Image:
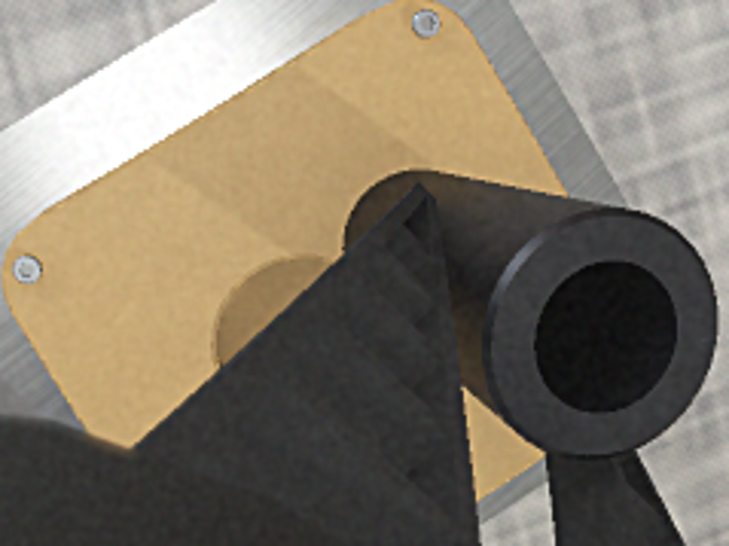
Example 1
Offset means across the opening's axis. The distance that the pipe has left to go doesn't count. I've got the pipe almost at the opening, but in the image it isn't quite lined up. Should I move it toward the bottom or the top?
bottom

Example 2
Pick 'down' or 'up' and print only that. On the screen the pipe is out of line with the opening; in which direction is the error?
up

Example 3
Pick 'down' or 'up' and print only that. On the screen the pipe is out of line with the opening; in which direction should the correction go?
down

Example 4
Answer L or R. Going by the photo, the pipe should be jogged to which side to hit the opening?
L

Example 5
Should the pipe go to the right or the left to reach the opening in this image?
The left
